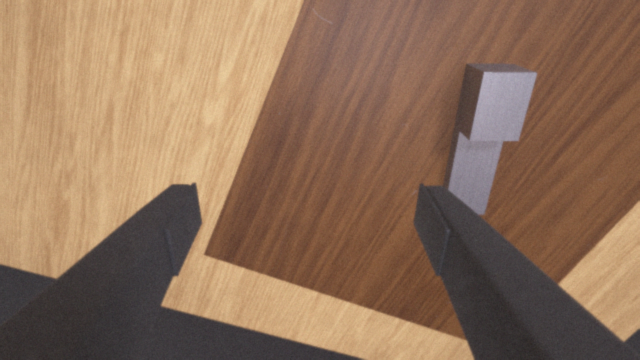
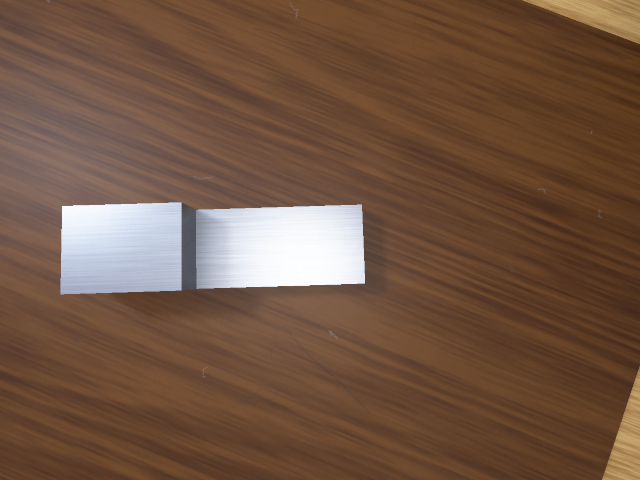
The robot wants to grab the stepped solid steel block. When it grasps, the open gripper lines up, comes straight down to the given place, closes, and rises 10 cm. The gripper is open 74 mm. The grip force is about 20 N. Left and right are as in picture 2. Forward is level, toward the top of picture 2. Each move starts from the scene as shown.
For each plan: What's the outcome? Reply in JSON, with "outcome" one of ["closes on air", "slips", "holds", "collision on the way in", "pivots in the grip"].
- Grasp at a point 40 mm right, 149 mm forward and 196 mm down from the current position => {"outcome": "holds"}
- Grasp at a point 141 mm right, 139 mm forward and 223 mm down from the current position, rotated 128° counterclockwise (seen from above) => {"outcome": "collision on the way in"}
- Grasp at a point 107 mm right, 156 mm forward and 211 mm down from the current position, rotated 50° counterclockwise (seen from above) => {"outcome": "collision on the way in"}
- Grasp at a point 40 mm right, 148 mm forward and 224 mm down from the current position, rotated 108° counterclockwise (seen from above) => {"outcome": "collision on the way in"}
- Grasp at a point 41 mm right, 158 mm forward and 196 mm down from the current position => {"outcome": "holds"}
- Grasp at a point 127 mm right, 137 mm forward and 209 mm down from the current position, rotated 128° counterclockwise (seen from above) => {"outcome": "slips"}
